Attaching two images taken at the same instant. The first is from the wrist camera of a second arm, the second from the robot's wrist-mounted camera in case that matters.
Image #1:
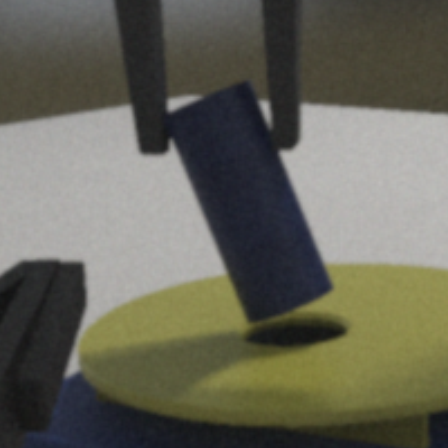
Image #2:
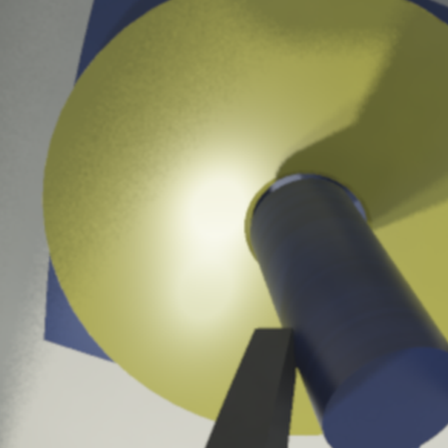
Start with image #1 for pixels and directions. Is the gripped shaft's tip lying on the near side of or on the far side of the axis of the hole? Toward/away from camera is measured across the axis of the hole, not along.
Near side

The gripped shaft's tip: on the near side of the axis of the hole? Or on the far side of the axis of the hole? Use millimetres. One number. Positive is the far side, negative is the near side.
-5

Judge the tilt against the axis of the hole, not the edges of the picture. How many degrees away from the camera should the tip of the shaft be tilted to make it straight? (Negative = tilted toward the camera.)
8°

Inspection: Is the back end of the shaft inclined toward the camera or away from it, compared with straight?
The back end is inclined 8° away from the camera.

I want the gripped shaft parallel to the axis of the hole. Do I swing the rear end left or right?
Right

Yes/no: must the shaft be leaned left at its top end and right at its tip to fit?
no

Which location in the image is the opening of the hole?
(294,328)

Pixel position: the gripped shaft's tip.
(290,305)

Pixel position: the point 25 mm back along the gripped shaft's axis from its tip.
(256,220)

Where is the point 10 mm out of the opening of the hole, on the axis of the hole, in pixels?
(292,293)

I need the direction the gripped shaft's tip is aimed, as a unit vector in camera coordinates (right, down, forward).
[0.38, 0.92, 0.12]

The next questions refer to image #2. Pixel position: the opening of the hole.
(307,231)

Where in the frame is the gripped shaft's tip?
(303,227)

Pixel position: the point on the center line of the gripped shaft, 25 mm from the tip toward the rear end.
(334,286)

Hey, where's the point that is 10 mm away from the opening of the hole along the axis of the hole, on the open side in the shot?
(303,249)

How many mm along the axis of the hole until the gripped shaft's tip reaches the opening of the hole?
8 mm

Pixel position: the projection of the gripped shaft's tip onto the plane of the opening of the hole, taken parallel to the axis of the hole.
(307,213)

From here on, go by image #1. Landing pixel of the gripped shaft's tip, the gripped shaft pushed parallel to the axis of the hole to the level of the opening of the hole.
(292,333)
